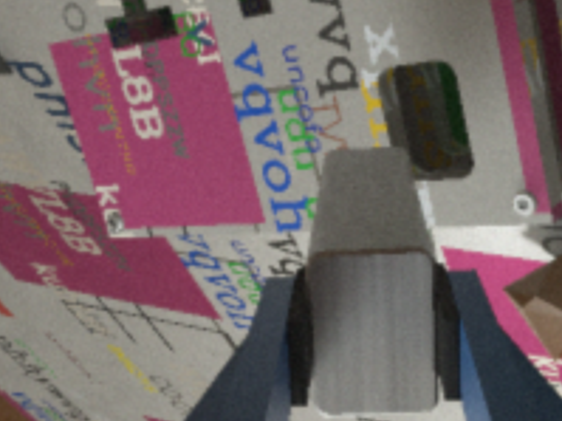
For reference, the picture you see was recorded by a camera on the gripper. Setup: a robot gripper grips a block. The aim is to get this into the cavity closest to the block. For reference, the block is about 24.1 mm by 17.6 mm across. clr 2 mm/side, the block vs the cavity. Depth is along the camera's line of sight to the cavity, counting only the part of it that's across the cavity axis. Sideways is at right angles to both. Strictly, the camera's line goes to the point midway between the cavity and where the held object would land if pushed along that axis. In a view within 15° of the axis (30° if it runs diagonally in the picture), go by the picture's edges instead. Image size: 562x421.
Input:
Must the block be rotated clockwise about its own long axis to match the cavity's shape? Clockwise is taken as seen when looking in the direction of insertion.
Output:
no

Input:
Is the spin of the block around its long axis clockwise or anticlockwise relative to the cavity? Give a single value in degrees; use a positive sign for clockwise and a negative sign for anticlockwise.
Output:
+10

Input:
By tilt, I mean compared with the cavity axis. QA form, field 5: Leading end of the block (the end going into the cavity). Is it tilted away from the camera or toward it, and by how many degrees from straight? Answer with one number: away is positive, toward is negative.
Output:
33°

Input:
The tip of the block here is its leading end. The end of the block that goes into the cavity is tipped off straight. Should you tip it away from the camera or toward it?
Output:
toward

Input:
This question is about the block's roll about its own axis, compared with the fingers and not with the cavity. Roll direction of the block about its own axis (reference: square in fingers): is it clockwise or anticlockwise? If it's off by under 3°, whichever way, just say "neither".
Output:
neither
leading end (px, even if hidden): (368, 204)
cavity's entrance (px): (424, 123)
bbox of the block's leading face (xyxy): [326, 148, 408, 258]
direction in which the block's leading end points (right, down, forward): [0.02, -0.27, 0.96]
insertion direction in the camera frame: [0.55, -0.38, 0.74]
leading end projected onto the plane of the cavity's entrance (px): (443, 155)
